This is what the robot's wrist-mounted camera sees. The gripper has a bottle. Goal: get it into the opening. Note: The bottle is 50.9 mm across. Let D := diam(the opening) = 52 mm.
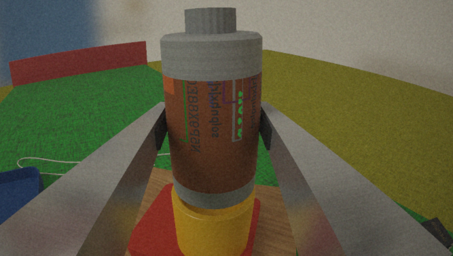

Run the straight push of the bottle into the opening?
Not yet. Move the bottle 0.5 mm left and 21.5 mm away from the camera. Then push it straight in.
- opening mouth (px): [213, 190]
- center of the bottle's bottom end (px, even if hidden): [214, 183]
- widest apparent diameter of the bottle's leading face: 74 px
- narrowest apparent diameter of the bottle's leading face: 46 px
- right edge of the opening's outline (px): [247, 189]
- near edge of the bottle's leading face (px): [213, 209]
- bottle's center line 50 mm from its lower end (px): [213, 110]
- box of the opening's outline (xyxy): [179, 170, 247, 214]
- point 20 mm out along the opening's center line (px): [213, 169]
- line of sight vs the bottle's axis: 50.7 degrees
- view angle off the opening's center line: 48.7 degrees
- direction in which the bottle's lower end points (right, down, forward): [0.04, 0.95, 0.31]
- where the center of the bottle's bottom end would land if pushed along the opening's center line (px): [213, 209]
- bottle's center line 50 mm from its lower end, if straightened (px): [214, 111]
